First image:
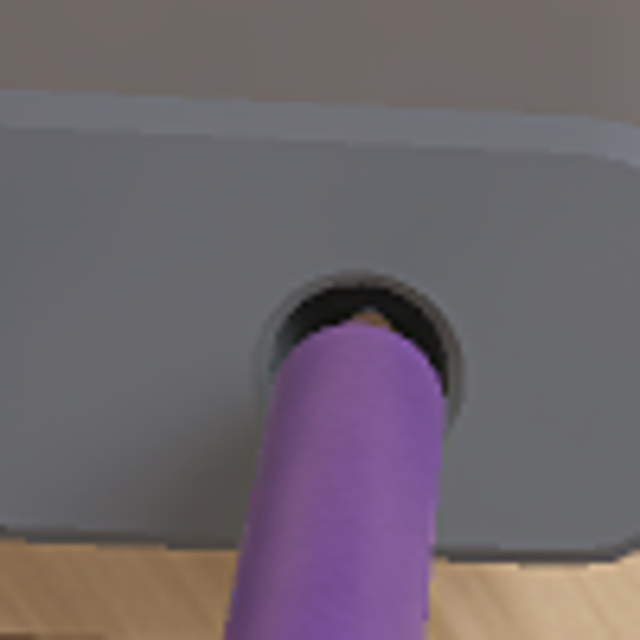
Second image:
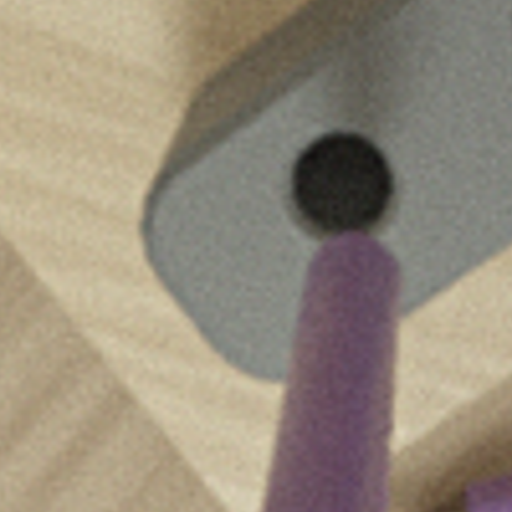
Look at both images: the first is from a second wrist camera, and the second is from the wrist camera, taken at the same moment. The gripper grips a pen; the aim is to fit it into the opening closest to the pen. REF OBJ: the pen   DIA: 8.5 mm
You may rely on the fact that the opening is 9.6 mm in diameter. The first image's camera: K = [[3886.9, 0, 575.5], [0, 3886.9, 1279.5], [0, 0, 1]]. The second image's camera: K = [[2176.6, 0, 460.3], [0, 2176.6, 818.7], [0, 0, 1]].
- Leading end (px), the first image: (370, 315)
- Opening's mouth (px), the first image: (358, 376)
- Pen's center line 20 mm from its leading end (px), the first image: (352, 447)
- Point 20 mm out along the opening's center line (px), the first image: (335, 517)
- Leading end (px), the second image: (360, 232)
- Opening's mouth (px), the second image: (341, 186)
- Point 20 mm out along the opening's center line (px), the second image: (330, 248)
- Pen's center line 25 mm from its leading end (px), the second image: (349, 322)
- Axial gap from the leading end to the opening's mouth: 2 mm
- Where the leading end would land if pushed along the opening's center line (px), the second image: (361, 226)
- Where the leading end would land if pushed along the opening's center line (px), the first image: (372, 303)

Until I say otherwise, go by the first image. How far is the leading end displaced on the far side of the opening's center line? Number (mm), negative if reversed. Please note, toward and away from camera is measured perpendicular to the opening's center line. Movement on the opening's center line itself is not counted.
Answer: -4

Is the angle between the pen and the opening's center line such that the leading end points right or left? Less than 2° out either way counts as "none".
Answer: none

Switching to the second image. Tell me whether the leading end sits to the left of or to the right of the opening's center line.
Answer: Right

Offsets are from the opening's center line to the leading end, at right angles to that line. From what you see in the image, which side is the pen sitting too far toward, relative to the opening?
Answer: The right
